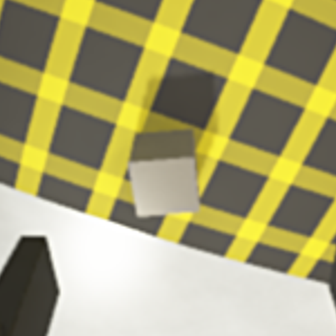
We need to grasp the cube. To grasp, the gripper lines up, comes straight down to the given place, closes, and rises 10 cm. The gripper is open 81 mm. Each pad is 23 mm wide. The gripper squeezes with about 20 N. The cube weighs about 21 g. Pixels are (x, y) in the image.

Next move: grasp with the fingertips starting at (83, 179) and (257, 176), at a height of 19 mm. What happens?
It's held firmly, and lifts cleanly.
